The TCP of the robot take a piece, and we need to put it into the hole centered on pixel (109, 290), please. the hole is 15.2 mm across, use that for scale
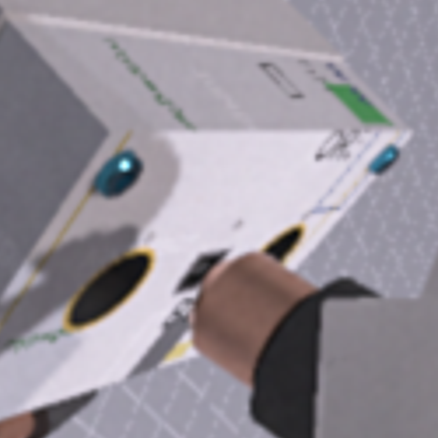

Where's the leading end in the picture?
(217, 294)
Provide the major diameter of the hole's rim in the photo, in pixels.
107 px
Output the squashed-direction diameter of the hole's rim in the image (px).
38 px
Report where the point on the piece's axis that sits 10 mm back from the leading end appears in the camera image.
(279, 335)
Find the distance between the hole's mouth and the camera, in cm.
14.9 cm
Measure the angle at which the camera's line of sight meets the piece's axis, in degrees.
64°
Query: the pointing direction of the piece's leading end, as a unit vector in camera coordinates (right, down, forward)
[-0.73, -0.55, 0.41]
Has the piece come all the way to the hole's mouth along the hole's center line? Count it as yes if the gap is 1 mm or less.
No
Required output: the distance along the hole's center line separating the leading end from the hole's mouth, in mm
15 mm
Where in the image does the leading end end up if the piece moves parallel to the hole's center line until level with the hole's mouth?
(142, 210)
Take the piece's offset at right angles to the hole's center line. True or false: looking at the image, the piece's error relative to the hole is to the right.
True
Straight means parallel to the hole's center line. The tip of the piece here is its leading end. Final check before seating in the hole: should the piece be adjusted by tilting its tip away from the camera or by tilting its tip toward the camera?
It should be adjusted by tilting its tip 11° toward the camera.
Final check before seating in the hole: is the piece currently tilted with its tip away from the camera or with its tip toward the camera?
It is tilted with its tip 11° away from the camera.
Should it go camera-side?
No.
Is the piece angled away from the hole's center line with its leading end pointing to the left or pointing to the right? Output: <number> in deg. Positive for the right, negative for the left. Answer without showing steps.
-13
